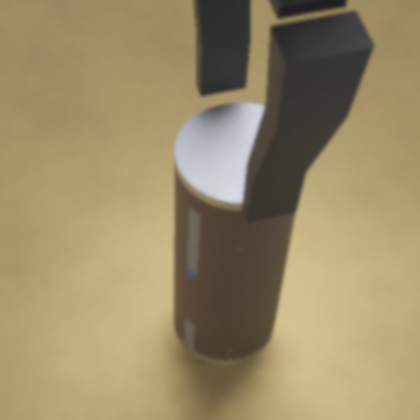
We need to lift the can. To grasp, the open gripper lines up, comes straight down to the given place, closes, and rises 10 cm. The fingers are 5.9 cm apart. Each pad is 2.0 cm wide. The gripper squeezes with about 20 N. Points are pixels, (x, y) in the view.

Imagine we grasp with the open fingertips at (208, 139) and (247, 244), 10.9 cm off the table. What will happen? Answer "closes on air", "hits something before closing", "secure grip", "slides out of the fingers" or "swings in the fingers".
secure grip
